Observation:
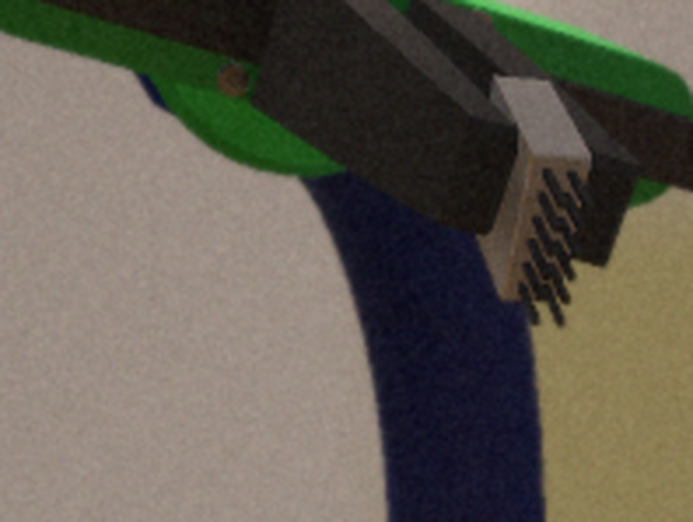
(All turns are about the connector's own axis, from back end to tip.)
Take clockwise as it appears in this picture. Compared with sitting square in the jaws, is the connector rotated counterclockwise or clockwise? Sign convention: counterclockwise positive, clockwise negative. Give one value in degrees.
12
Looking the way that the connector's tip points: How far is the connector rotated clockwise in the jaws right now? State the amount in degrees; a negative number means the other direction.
12
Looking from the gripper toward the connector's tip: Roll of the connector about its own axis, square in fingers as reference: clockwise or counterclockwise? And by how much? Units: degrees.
Clockwise, 12°
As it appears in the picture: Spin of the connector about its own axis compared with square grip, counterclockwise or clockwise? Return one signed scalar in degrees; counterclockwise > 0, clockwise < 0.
12
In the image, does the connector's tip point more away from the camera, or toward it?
Toward
